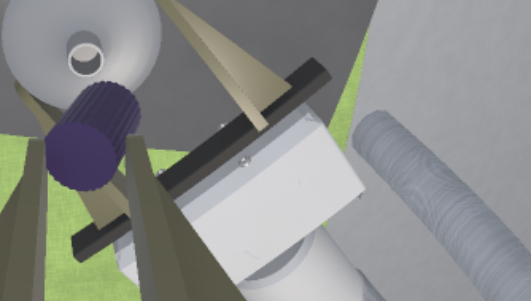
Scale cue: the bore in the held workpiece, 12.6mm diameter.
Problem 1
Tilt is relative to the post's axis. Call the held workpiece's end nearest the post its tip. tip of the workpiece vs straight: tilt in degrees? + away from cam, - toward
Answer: +4°

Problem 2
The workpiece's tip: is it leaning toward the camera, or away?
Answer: away

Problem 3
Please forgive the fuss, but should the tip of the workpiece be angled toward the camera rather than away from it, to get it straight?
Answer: Yes

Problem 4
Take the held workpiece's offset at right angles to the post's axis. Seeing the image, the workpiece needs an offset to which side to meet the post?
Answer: The left

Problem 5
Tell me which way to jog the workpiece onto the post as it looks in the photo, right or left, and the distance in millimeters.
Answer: Left, 3.5 millimeters

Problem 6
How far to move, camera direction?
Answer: 4.2 mm toward the camera.

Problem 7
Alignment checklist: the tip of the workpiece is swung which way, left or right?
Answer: right

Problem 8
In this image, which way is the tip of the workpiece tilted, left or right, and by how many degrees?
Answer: Right, 19 degrees

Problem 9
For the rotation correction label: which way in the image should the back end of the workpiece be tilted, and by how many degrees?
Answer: Right, 19°
